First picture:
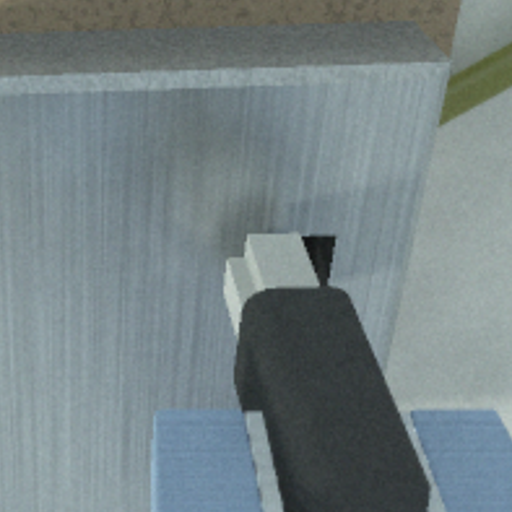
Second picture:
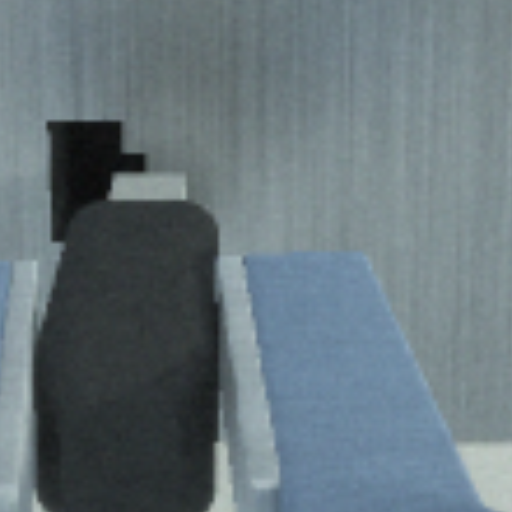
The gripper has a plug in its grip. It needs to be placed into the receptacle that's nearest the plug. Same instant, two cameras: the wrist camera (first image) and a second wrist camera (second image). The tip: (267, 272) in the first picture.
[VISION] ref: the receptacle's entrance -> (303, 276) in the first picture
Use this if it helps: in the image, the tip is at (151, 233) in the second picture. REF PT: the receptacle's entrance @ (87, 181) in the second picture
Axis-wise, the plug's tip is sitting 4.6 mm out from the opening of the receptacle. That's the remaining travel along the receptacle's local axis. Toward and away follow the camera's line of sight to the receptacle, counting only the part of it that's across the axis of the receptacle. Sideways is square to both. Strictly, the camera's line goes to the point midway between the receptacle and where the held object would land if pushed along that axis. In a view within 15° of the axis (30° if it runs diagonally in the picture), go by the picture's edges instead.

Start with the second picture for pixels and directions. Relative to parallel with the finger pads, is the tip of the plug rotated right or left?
right

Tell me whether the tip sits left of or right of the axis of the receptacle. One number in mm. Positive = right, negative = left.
7.1

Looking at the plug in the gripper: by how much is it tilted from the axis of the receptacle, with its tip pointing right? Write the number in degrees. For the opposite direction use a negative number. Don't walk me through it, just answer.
-1

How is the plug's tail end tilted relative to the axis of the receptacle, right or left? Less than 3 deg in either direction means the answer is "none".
none

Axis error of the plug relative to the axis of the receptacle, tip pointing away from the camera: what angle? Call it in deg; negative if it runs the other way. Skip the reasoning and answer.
3

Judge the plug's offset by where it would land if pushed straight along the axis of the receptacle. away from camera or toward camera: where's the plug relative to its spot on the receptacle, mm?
away from camera, 1.7 mm

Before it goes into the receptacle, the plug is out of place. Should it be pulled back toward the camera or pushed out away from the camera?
Pulled back
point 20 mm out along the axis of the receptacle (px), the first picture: (343, 359)
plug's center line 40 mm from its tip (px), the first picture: (338, 480)
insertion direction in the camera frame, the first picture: [-0.09, -0.65, 0.76]
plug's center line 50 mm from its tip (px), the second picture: (122, 444)
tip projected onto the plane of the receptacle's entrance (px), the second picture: (155, 217)
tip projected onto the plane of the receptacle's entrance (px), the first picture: (259, 255)

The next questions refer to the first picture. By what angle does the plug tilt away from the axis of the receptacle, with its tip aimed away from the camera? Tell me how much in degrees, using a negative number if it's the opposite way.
-1

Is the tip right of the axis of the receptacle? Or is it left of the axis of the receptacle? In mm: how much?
left, 4.0 mm

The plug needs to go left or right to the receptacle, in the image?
Right
